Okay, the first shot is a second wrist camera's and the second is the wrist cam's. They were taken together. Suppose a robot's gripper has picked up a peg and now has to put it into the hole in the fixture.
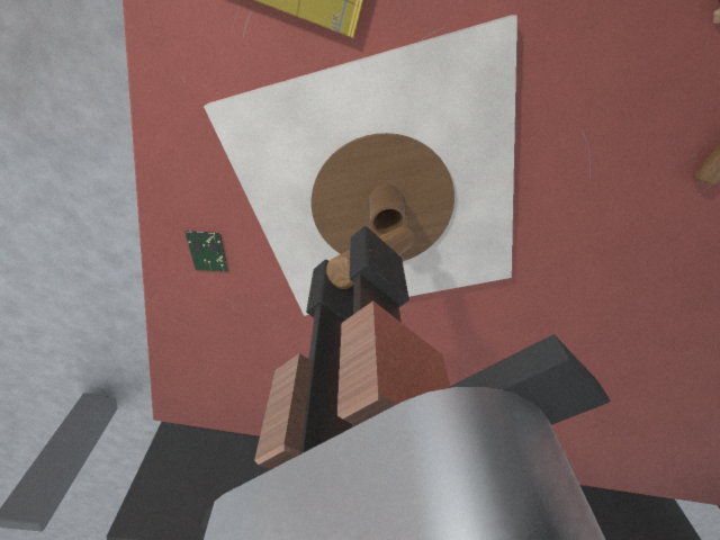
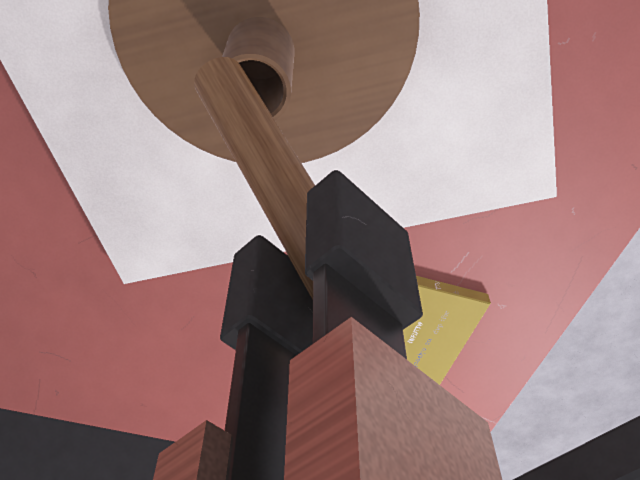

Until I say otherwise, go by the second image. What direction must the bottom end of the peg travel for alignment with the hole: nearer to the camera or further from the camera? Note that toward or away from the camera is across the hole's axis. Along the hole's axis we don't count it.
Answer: Further

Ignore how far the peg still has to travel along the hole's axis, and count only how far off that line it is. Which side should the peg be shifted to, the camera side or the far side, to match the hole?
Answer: The far side, 5 mm.

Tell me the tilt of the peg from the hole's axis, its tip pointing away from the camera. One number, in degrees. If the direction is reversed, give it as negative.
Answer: -11

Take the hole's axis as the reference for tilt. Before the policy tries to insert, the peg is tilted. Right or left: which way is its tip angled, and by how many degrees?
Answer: Left, 31 degrees

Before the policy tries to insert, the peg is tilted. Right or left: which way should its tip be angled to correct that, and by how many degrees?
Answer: Right, 31 degrees
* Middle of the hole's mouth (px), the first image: (389, 222)
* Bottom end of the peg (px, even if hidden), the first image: (404, 237)
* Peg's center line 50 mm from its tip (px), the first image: (374, 254)
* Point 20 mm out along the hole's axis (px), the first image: (391, 238)
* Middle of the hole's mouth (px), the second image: (252, 91)
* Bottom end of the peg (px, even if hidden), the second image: (216, 74)
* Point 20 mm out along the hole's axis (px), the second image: (247, 118)
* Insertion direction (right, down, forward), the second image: [0.00, -0.59, 0.81]
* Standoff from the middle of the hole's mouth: 6 mm
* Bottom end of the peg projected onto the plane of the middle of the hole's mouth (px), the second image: (218, 67)
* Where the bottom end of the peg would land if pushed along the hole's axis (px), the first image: (403, 233)

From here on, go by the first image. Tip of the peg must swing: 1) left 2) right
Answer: 1

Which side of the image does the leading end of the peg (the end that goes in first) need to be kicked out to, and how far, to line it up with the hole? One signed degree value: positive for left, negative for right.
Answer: 22°

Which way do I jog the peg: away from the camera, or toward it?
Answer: toward

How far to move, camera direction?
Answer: 10 mm toward the camera.
